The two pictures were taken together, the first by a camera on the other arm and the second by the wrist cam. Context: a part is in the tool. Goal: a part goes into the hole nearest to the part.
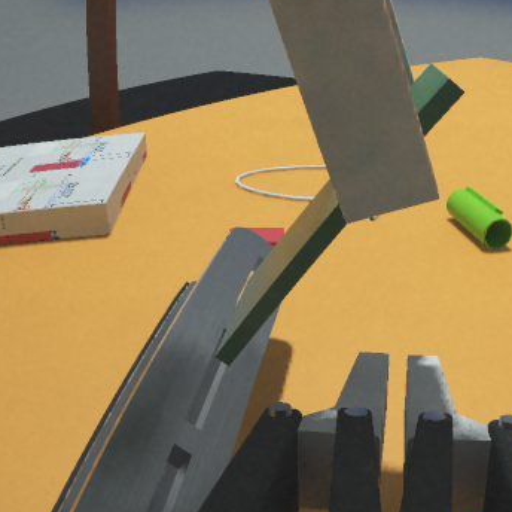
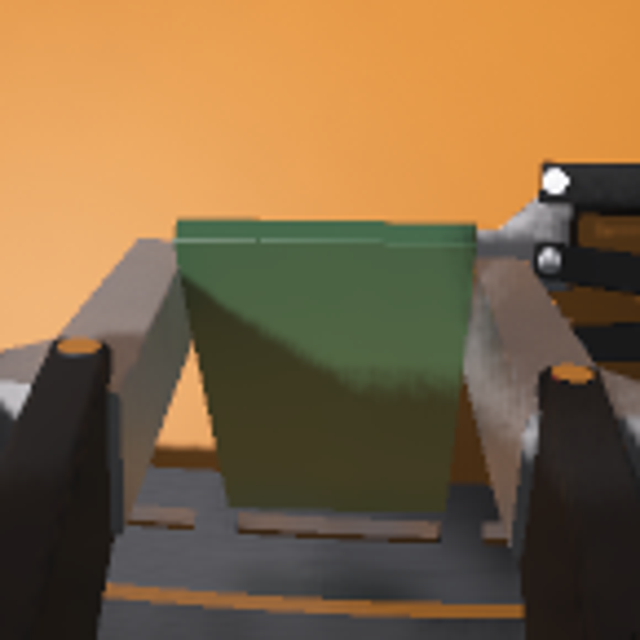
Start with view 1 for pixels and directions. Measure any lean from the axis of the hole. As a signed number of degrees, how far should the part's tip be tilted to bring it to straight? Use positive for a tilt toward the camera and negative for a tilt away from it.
-3°
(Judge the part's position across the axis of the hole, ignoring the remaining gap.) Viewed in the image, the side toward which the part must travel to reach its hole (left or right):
Right
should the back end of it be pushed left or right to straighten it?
right
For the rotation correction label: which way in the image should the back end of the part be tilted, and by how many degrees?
Right, 3°
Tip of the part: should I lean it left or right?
Left.
